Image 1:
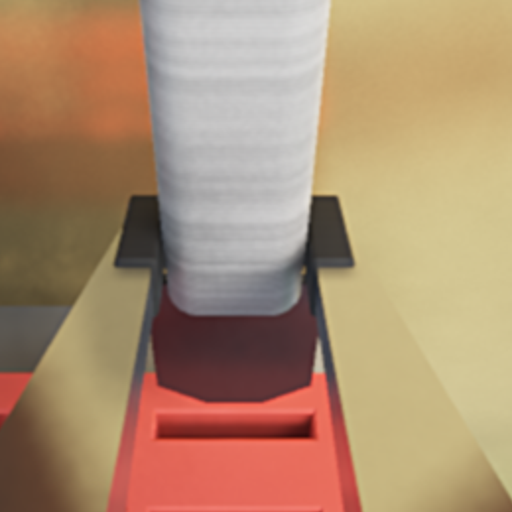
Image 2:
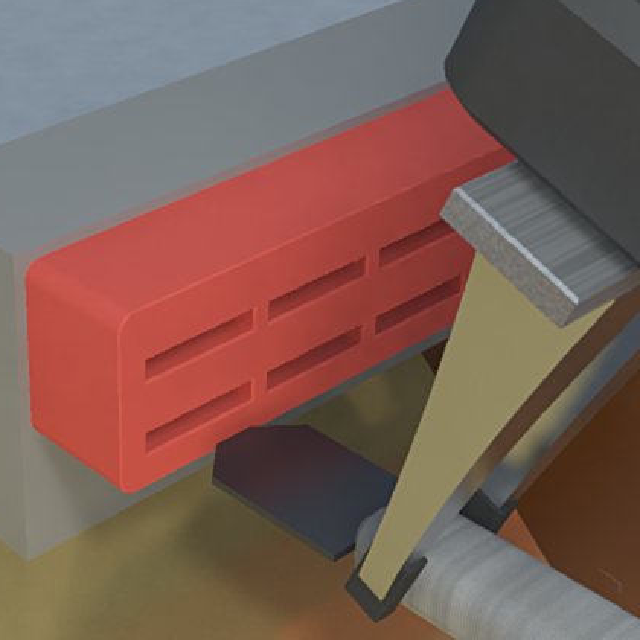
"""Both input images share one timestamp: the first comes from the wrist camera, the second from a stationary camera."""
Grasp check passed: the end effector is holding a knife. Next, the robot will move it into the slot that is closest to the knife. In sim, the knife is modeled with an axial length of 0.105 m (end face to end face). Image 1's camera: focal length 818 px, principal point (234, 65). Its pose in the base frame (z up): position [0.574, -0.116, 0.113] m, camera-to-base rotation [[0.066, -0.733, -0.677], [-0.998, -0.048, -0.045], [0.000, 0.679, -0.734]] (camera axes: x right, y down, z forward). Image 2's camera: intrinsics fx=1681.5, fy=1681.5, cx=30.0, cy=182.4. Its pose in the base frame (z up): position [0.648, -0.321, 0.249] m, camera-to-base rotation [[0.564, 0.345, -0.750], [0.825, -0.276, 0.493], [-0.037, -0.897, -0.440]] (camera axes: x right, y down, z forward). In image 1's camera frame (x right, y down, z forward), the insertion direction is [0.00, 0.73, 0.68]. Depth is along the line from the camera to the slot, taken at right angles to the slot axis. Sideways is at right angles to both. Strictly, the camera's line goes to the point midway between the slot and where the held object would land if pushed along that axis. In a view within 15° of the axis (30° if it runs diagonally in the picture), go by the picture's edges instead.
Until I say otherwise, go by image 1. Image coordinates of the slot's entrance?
(234, 424)
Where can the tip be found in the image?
(234, 401)
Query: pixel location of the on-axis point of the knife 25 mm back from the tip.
(234, 333)
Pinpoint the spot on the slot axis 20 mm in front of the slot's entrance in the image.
(234, 375)
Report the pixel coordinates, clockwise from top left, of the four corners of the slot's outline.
(156, 411), (312, 411), (314, 437), (154, 437)
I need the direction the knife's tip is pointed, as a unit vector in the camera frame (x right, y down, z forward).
[0.00, 0.73, 0.68]
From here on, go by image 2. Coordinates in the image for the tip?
(233, 436)
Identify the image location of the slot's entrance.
(201, 417)
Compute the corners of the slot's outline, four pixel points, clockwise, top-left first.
(147, 434), (253, 381), (252, 400), (147, 454)
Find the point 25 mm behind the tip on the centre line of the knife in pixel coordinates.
(321, 491)
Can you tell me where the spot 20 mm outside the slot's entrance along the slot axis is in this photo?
(268, 458)
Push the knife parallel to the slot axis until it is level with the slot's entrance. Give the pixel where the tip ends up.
(201, 417)
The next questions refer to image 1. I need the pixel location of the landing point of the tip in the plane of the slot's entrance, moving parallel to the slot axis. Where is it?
(234, 424)
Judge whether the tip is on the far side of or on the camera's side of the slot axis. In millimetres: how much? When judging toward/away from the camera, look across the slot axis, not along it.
0.0 mm
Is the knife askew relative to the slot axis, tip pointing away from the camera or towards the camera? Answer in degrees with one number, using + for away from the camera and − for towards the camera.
0
